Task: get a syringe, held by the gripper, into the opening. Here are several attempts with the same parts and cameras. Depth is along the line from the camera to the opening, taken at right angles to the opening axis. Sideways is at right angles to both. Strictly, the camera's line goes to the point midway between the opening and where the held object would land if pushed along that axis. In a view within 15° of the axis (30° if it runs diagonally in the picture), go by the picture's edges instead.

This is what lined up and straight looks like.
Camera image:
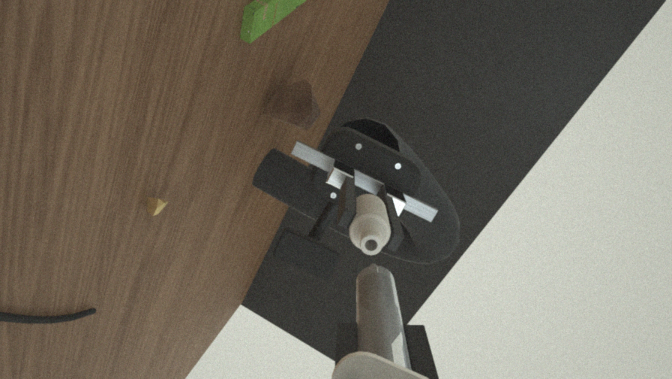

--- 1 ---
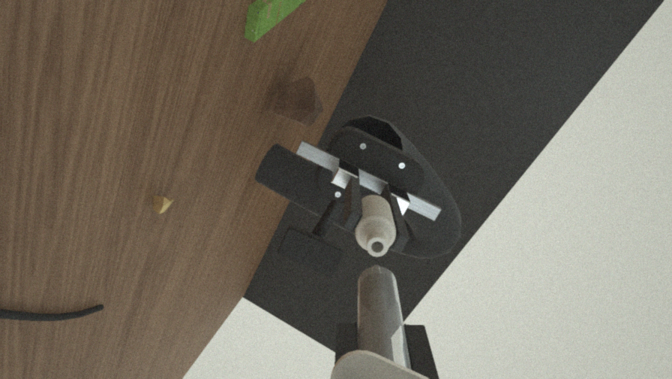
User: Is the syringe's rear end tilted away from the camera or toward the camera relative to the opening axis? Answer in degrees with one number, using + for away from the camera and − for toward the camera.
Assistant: -1.8
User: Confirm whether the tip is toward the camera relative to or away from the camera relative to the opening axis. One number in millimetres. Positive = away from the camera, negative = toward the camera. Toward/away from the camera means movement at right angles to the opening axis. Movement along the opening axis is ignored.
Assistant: -3.0

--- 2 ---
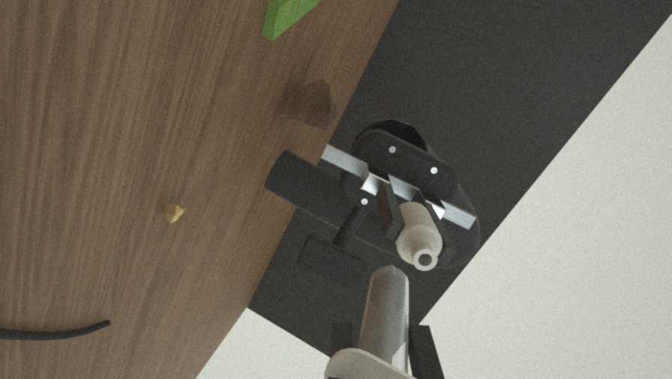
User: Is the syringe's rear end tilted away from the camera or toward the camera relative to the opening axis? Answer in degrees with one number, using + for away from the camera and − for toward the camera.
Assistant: -2.4

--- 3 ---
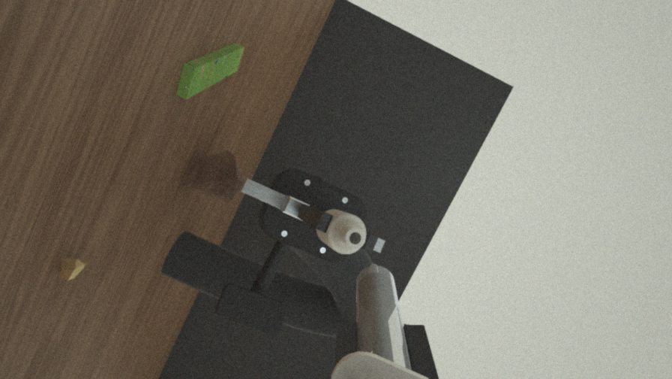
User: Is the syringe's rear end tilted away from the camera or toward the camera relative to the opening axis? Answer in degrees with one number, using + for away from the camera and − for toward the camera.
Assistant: -5.4
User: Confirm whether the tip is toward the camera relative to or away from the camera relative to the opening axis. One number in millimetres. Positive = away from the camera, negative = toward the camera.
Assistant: 5.1

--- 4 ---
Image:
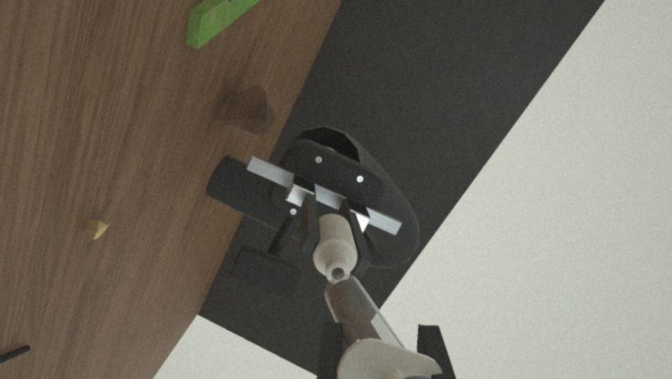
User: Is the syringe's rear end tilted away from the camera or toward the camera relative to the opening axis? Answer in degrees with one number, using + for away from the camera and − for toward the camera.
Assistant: -6.5
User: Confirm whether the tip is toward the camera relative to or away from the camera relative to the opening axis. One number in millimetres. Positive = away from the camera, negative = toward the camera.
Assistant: -1.1

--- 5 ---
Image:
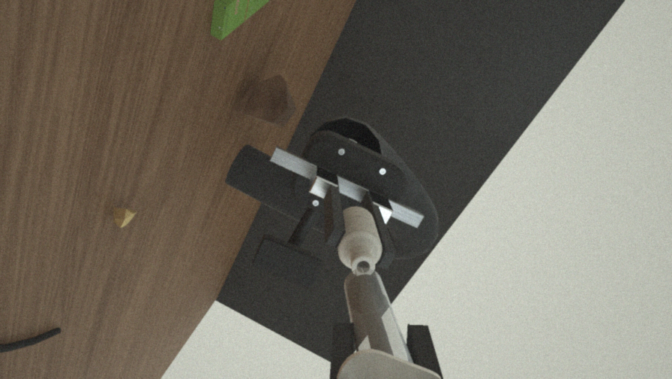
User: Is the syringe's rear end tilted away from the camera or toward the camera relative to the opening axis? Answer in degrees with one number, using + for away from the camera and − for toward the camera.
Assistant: -3.3
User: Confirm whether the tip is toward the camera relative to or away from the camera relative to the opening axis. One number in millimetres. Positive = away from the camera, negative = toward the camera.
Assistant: -3.5
